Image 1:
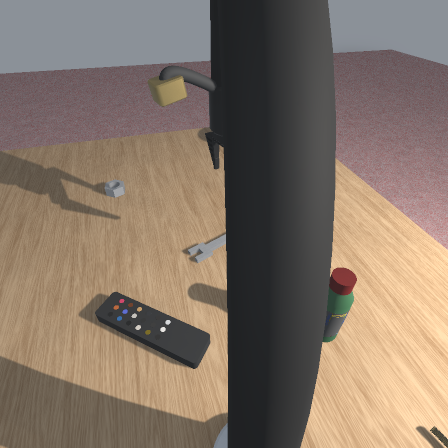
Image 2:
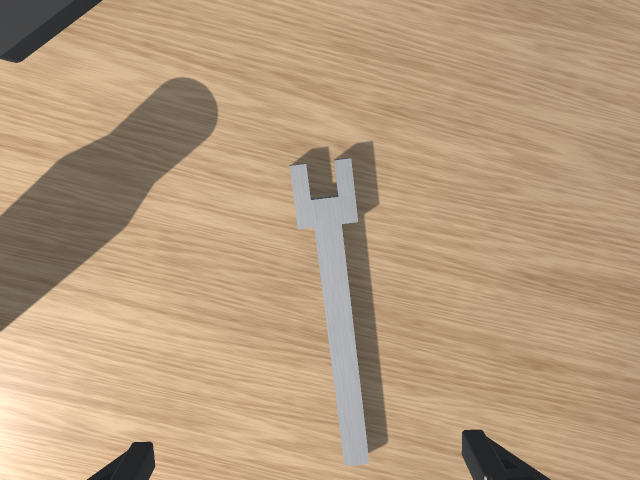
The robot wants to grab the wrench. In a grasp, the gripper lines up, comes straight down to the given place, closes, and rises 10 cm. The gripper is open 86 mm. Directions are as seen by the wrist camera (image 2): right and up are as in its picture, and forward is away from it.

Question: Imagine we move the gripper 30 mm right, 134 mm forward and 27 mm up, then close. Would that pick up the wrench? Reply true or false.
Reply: true

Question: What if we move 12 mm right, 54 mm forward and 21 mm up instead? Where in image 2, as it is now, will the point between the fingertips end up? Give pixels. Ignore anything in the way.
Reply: (343, 337)

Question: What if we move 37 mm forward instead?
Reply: (310, 407)

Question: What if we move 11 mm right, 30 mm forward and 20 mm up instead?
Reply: (342, 354)

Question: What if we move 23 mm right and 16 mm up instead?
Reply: (389, 390)

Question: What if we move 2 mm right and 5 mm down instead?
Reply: (316, 467)

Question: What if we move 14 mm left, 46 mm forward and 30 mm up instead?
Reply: (272, 318)

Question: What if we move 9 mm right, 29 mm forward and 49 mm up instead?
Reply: (336, 267)
